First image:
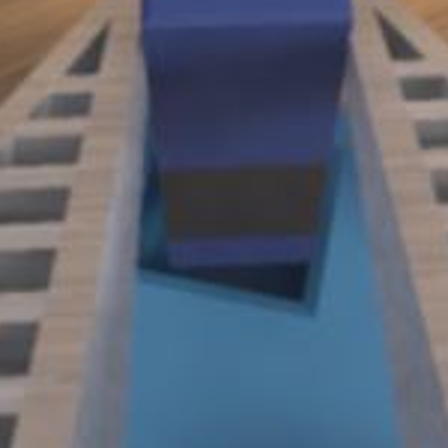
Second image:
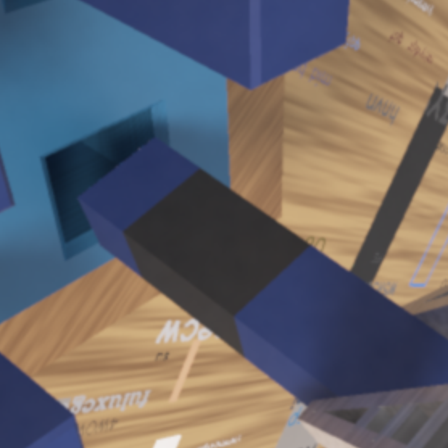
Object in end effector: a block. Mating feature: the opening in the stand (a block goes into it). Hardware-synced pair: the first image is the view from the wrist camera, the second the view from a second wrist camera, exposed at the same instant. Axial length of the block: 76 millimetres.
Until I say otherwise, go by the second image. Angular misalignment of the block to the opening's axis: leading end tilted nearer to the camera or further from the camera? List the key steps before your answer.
If it were straight, the block would be seen about 48° from end-on
It's seen about 52° from end-on
Its back end leans 52 - 48 = 4° further from the camera, so its leading end points nearer to the camera
Answer: Nearer
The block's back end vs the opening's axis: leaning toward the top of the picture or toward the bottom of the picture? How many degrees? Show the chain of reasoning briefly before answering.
Leading end at (124, 189)
50 mm back along its center line: (327, 339)
If it were straight, that would be at (329, 322)
The difference has a component of 15.4 px toward the bottom of the picture
At about 6.12 px/mm, that's 15.4 / 6.12 = 2.5 mm
Its back end leans asin(2.5 / 50) = 3° that way, so its leading end points toward the top of the picture
Answer: 3 degrees down
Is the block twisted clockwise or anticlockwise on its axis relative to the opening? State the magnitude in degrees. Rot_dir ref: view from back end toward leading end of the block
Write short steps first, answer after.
Across its leading end, its midline runs from (89, 217) to (157, 163)
Matched to the opening, that would run from (87, 209) to (158, 171)
So it's rolled about 14° anticlockwise
Answer: 14 degrees anticlockwise
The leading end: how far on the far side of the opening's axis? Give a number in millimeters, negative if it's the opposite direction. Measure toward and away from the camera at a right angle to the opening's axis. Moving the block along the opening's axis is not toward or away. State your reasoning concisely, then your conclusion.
The second image: leading end at (124, 189), opening at (114, 180)
The first image: leading end at (239, 214), opening at (229, 211)
Let g be the gap along the axis, d the offset away from the second image's camera, and s the offset downward in the second image
s ≈ 0.5 mm
In the second image it looks 2.2 mm out along the axis: 0.73 g + 0.68 d = 2.2
In the first image it looks -0.6 mm out along the axis: 0.22 g + 0.9 d + 0.39 s = -0.6
Solving: g = 5.0 mm, d = -2.1 mm
Answer: -2.1
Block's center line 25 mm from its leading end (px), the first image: (240, 149)
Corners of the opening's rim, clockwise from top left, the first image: (158, 126), (328, 159), (303, 300), (126, 264)
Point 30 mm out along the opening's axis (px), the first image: (224, 152)
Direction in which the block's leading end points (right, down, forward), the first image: [0.00, 0.52, 0.86]
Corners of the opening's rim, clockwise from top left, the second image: (51, 161), (158, 111), (167, 196), (71, 248)
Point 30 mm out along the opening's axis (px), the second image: (227, 252)
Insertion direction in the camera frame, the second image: [-0.77, -0.51, 0.38]
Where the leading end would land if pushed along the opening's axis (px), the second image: (106, 178)
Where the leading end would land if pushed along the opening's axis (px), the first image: (239, 223)
